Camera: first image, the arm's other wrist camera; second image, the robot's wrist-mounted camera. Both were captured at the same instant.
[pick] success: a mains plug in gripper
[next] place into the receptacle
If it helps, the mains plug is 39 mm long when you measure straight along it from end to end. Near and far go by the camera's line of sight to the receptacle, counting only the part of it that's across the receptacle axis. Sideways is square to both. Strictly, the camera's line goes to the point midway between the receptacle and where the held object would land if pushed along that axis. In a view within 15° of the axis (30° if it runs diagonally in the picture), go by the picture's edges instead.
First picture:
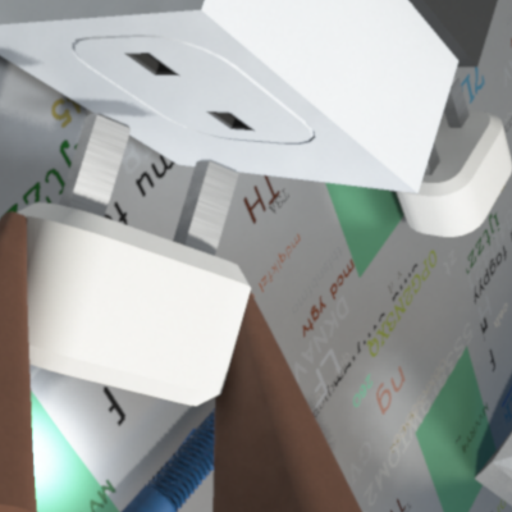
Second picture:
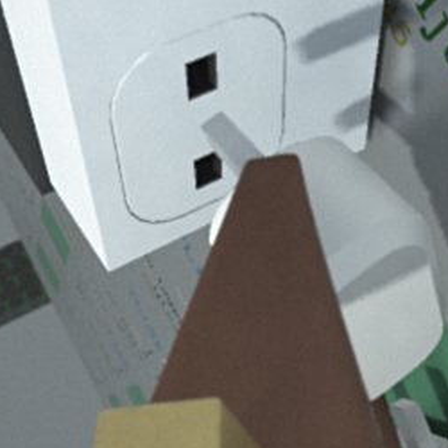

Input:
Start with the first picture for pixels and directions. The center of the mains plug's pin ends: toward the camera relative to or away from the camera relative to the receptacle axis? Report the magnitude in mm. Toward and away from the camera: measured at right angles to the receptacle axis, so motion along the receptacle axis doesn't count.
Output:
Toward, 1 mm

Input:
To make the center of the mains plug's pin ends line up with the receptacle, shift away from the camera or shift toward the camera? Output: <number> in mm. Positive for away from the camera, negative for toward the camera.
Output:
1

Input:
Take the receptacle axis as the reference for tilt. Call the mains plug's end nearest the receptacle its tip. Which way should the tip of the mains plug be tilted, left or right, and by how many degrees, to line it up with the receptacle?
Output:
Right, 3 degrees

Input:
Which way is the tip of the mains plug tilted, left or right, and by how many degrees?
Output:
Left, 3 degrees

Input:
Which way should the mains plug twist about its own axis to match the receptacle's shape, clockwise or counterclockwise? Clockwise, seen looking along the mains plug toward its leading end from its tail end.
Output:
Clockwise

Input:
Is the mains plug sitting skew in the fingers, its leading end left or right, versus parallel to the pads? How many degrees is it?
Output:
0°

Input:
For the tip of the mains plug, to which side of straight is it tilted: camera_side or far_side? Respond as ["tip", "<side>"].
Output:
["tip", "camera_side"]

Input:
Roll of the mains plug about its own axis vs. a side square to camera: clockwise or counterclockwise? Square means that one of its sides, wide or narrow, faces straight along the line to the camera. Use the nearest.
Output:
Clockwise

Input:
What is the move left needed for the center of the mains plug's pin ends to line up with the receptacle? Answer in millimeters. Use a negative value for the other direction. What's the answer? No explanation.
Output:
-2

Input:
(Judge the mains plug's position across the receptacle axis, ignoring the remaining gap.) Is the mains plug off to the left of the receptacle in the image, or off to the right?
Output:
It's off to the left.
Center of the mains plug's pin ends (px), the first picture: [165, 142]
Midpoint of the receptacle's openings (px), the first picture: [193, 94]
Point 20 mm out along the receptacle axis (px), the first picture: [154, 205]
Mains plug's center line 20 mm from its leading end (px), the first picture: [130, 259]
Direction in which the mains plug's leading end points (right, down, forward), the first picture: [0.29, -0.95, 0.08]
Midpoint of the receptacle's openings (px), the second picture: [205, 125]
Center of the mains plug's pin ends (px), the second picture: [236, 169]
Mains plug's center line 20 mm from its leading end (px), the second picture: [304, 245]
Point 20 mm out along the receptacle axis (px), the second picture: [269, 200]
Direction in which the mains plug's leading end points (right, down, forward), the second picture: [-0.54, -0.59, 0.59]
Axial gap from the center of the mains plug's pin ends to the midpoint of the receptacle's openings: 10 mm
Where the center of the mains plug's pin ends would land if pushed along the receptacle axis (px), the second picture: [206, 134]
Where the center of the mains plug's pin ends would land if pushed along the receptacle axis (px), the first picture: [184, 88]
